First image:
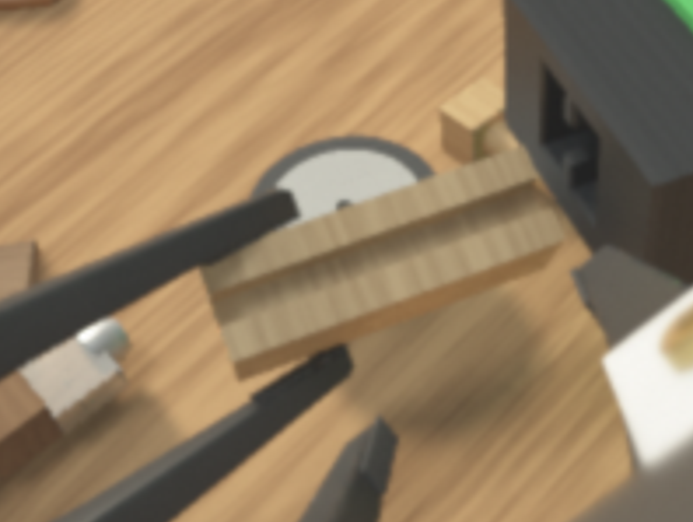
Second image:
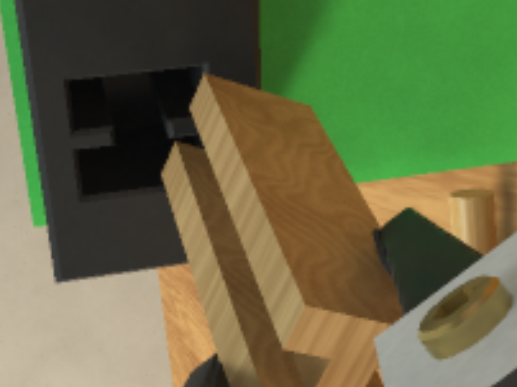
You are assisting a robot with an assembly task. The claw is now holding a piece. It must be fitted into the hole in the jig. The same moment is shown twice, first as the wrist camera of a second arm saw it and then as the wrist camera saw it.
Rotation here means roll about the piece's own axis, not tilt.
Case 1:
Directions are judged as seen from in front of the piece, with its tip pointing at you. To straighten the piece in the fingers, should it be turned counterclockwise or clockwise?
Counterclockwise
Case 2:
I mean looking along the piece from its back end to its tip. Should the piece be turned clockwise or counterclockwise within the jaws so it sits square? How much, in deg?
Clockwise, 31 deg
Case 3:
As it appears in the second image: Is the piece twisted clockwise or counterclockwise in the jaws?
Counterclockwise
